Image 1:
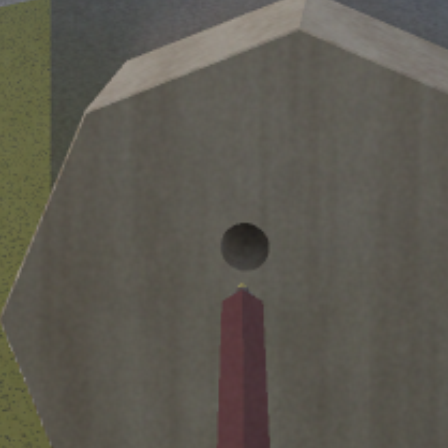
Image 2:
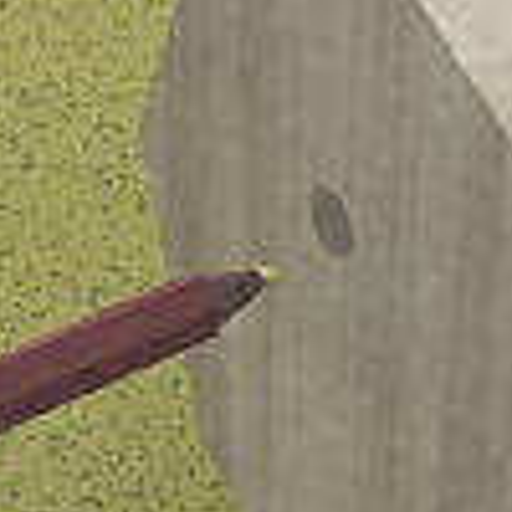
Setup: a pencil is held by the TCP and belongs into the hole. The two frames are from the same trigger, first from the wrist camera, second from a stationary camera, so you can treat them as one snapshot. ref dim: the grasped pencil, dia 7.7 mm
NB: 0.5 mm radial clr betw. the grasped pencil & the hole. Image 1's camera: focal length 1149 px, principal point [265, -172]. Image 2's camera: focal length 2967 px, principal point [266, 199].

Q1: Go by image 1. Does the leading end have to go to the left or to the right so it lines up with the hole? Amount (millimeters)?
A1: 1.0 mm left
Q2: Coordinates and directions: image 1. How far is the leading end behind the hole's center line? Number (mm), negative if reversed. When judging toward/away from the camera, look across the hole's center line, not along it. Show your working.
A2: Image 1: leading end at [242, 285], hole at [244, 247]
Image 2: leading end at [277, 271], hole at [331, 222]
Let g be the gap along the axis, d the offset away from image 1's camera, and s the offset to the right in image 1
s ≈ 1.0 mm
In image 1 it looks 6.1 mm out along the axis: 0.38 g + 0.92 d - 0.01 s = 6.1
In image 2 it looks 7.2 mm out along the axis: 0.9 g + 0.35 d - 0.25 s = 7.2
Solving: g = 6.8 mm, d = 3.8 mm
Answer: 3.8
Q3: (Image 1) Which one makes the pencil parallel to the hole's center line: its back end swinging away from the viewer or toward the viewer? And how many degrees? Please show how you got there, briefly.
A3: Leading end at [242, 285]
30 mm back along its center line: [242, 375]
If it were straight, that would be at [222, 375]
The difference has a component of 4.5 px toward the viewer
At about 6.78 px/mm, that's 4.5 / 6.78 = 0.7 mm
Its back end leans asin(0.7 / 30) = 1° that way, so its leading end points away from the viewer
Answer: 1° away
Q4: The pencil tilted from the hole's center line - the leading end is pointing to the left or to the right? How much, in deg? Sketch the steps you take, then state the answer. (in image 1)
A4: Leading end at [242, 285]
30 mm back along its center line: [242, 375]
If it were straight, that would be at [222, 375]
The difference has a component of 20.2 px to the right
At about 6.96 px/mm, that's 20.2 / 6.96 = 2.9 mm
Its back end leans asin(2.9 / 30) = 6° that way, so its leading end points to the left
Answer: 6° left
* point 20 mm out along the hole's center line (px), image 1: [233, 297]
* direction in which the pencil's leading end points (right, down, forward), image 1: [-0.02, -0.03, 1.00]
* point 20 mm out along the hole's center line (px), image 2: [169, 279]
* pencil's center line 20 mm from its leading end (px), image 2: [123, 339]
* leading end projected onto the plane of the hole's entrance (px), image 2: [330, 252]
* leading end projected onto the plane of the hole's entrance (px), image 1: [245, 269]
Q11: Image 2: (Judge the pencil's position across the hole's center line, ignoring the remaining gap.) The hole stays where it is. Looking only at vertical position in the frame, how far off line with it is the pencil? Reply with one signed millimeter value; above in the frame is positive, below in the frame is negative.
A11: -3.0 mm
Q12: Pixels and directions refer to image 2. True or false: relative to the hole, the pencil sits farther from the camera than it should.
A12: True
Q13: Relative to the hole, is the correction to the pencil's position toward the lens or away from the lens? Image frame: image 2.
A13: Toward the lens
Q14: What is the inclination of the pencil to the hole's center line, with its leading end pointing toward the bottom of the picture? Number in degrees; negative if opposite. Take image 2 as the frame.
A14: -4
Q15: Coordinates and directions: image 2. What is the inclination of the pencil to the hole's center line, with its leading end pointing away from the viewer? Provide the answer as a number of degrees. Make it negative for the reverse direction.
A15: 4
